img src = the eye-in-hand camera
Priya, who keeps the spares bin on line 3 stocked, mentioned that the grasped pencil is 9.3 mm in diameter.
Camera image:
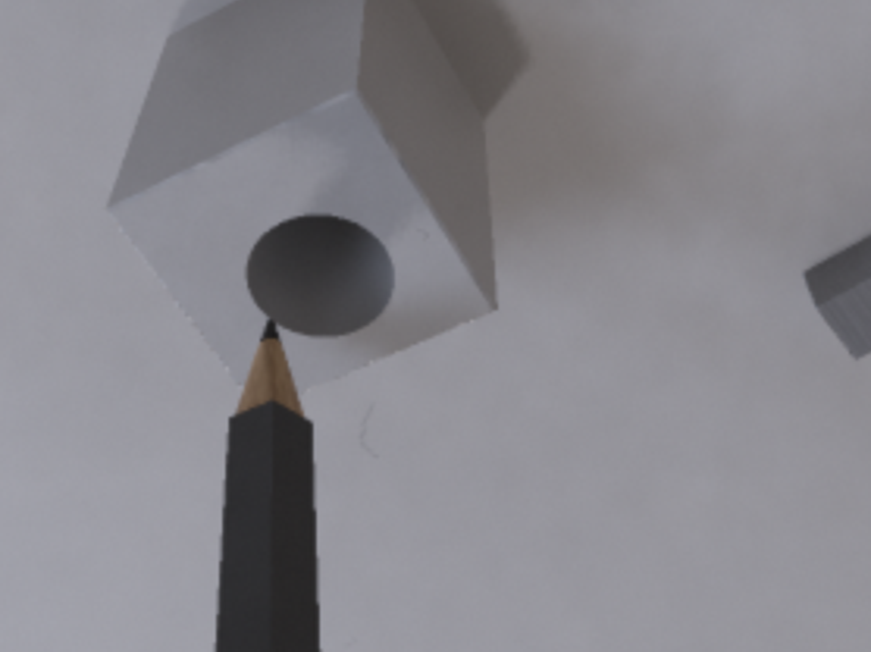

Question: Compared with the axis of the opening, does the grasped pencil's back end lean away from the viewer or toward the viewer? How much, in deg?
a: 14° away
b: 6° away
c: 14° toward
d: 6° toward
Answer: d

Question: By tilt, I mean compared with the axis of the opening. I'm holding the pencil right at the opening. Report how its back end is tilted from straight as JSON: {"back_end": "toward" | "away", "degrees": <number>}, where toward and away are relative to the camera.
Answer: {"back_end": "toward", "degrees": 6}

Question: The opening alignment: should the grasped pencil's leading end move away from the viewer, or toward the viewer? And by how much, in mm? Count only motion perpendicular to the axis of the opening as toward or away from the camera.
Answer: 7 mm toward

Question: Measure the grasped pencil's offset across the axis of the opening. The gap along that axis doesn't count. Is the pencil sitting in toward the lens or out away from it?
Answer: out

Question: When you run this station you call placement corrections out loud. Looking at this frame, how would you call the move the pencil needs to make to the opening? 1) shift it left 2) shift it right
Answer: 2

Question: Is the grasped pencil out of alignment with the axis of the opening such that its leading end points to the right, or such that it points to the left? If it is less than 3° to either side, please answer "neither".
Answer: left

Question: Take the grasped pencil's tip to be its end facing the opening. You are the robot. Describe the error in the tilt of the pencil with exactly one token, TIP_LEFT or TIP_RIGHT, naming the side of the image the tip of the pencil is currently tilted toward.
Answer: TIP_LEFT

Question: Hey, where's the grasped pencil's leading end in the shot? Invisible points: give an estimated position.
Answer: (270, 323)

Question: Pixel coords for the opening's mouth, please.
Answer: (320, 277)

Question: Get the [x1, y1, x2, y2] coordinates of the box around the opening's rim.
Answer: [246, 214, 394, 337]

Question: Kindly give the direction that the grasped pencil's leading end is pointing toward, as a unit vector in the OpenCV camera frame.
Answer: [-0.04, -0.40, 0.91]

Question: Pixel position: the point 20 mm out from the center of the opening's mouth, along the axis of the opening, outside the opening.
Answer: (307, 395)

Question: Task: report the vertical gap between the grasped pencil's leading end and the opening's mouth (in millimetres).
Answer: 0

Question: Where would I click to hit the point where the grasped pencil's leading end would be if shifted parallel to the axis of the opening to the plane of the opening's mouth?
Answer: (270, 322)

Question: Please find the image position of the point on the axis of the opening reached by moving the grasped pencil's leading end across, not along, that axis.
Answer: (320, 278)

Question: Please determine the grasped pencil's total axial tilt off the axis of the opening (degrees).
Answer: 8
